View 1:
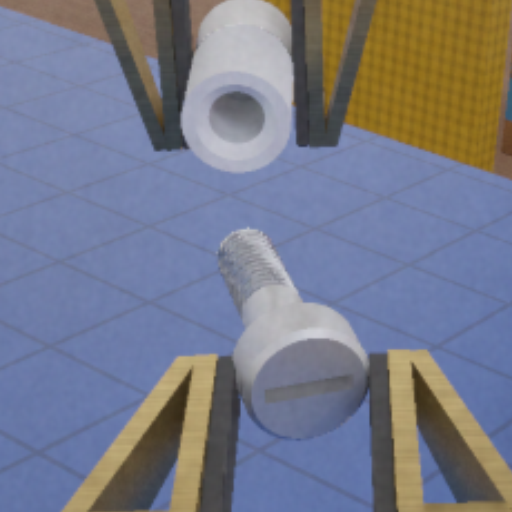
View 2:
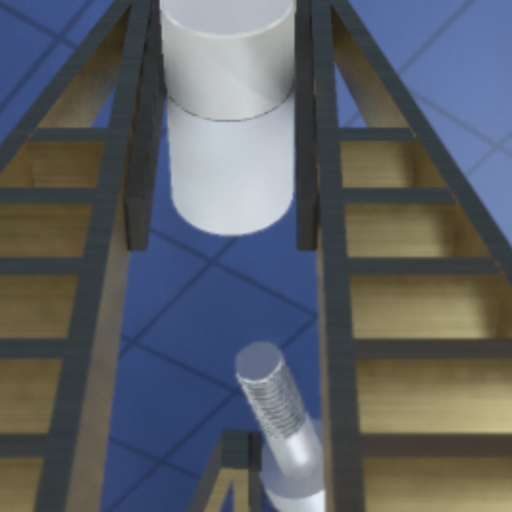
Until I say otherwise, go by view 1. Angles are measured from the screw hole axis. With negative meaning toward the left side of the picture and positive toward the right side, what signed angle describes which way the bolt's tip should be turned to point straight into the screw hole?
+15°

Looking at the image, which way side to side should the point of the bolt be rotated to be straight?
Right

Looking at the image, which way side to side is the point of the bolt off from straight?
Left

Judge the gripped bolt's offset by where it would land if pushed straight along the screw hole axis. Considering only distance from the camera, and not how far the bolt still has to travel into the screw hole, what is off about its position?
It is too far from the camera

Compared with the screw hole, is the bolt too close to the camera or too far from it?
Too far

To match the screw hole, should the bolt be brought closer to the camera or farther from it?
Closer

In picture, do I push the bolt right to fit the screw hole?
No

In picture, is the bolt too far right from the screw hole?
Yes
